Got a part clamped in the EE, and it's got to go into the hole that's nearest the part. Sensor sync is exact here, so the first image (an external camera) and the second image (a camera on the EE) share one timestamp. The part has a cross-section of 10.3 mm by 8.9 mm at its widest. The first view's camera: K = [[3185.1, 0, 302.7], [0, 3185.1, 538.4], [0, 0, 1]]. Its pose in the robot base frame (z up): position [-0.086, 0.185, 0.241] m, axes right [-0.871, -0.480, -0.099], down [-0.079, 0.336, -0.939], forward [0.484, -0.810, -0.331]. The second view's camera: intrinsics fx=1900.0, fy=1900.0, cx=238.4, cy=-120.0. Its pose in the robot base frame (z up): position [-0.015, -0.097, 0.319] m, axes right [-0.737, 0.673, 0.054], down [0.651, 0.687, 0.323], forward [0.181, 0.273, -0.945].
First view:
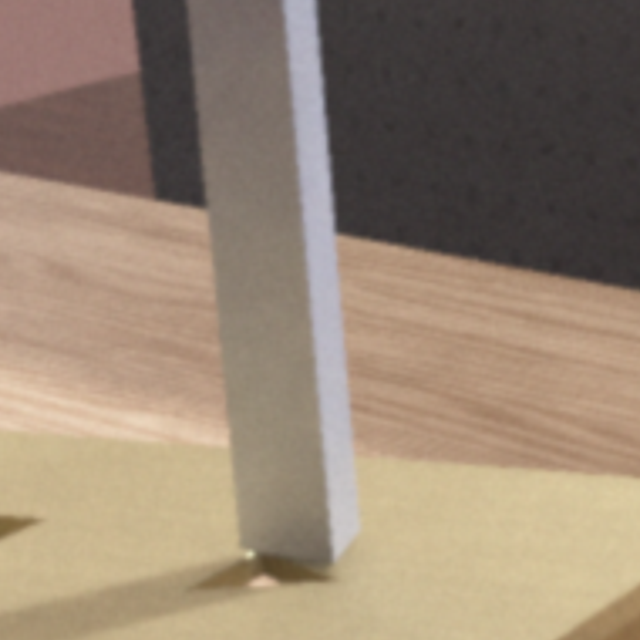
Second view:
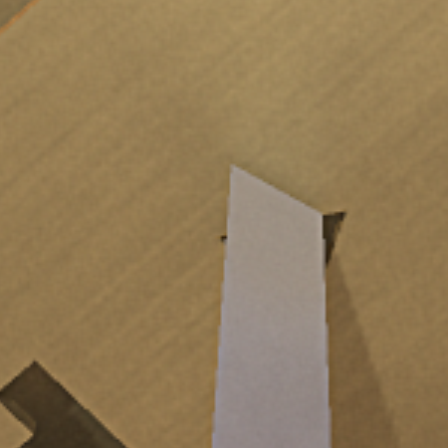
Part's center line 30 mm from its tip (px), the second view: (256, 376)
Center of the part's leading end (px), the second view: (261, 211)
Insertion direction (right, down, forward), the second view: [0.00, -0.27, 0.96]
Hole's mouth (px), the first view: (261, 572)

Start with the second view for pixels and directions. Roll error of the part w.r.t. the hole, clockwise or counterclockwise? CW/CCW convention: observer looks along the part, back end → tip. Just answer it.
Clockwise

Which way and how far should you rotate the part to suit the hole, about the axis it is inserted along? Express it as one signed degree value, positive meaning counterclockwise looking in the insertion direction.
+43°
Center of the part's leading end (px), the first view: (311, 551)

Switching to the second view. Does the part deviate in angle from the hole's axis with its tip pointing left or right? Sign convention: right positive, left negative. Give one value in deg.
1
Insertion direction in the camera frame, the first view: [0.06, 0.96, 0.26]
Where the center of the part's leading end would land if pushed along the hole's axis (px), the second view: (261, 209)
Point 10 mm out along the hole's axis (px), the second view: (293, 307)

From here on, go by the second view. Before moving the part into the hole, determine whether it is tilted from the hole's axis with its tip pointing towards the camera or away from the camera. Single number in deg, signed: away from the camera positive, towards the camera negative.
-1

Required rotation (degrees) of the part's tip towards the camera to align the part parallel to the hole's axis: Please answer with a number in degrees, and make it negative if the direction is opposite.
-1
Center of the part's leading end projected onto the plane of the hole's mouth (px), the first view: (311, 554)
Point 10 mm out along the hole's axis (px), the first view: (253, 450)
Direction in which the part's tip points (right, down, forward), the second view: [0.03, -0.29, 0.96]
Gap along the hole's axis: 0.0003 m

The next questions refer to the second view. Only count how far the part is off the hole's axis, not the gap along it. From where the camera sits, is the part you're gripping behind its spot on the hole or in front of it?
In front

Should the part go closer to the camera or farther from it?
Farther
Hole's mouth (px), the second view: (290, 258)

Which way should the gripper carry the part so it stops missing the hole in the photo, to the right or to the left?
It should carry it to the right.

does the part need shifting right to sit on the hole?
yes

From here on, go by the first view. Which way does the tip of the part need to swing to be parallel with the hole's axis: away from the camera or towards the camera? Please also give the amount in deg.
Away, 1°
